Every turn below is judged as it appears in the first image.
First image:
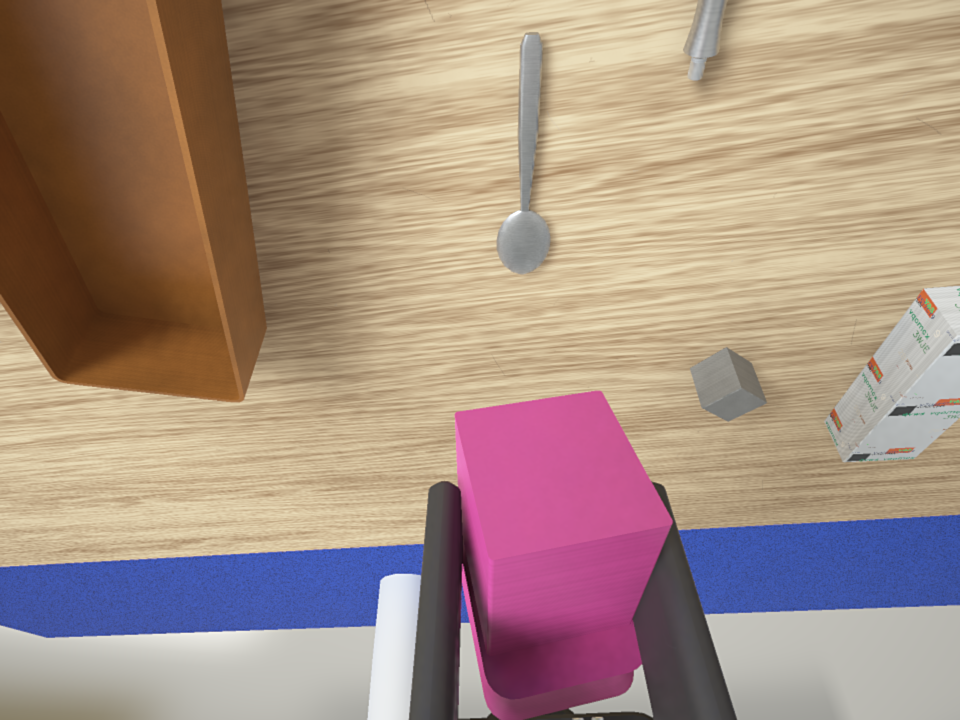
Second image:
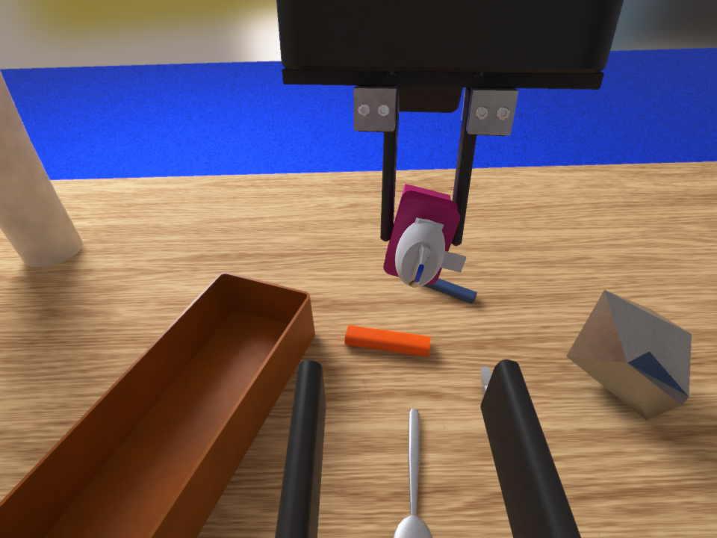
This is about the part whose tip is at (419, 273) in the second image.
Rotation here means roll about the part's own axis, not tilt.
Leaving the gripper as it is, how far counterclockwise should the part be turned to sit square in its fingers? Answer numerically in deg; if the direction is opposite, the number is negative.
-12
